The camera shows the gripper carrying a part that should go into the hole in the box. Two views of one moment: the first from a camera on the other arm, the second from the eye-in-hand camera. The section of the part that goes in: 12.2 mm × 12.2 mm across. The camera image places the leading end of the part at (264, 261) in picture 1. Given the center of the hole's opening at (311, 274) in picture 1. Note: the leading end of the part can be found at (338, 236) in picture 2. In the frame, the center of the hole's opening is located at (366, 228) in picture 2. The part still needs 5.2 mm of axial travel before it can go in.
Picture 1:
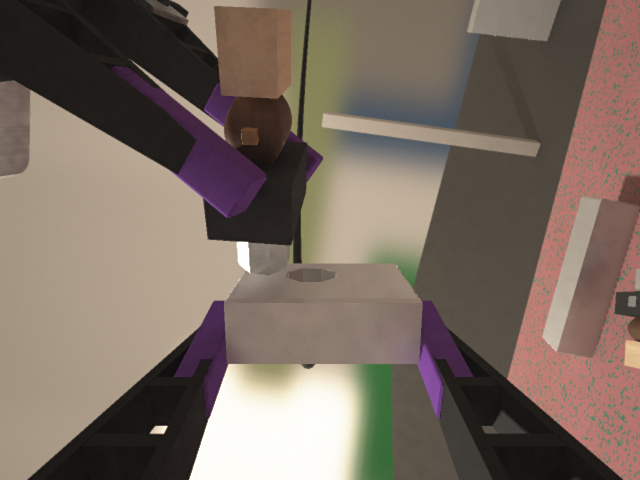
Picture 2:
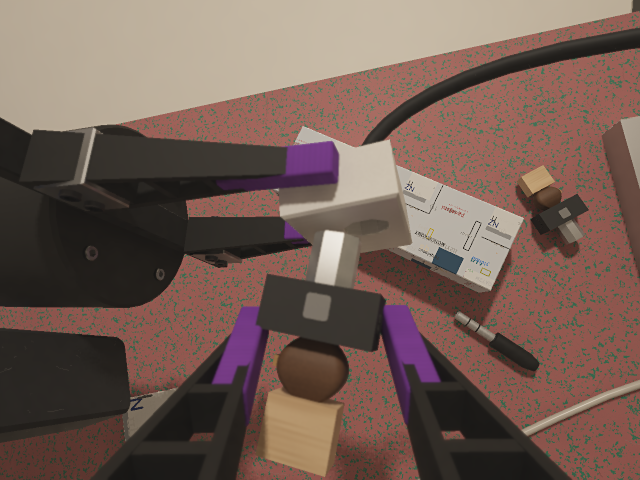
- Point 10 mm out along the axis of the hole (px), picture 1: (311, 238)
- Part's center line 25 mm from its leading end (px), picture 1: (261, 168)
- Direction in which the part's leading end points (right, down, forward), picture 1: [-0.04, 0.87, 0.49]
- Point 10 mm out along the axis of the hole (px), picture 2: (370, 260)
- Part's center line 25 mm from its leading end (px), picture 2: (321, 329)
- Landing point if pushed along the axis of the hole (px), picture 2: (336, 219)
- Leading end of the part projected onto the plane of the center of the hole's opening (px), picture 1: (265, 281)
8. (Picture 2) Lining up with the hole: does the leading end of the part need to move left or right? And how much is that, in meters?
0.008 m right
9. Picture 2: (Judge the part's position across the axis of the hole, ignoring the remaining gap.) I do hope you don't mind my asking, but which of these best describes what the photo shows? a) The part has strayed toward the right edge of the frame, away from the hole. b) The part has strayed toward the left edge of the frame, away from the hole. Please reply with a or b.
b
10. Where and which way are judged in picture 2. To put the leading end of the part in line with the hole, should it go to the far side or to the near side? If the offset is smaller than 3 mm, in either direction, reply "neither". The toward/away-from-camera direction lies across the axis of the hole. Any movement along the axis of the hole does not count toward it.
Far side
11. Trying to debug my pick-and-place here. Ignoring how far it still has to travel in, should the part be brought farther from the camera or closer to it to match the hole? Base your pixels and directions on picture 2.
Farther
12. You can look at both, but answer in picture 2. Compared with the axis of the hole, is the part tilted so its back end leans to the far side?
Yes
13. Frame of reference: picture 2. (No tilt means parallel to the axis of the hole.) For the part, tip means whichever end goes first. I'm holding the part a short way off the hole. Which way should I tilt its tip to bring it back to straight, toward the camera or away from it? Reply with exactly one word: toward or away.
away
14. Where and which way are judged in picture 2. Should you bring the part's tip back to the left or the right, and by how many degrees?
The left, 17°
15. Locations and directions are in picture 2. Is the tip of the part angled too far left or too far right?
Too far right
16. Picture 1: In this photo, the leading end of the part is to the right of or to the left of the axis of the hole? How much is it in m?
0.012 m left
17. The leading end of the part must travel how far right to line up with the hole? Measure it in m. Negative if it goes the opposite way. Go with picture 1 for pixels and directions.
+0.012
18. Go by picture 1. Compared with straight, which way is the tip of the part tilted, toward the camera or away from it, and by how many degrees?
Away from the camera, 18°
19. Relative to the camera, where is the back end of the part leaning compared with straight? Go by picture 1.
Toward the camera
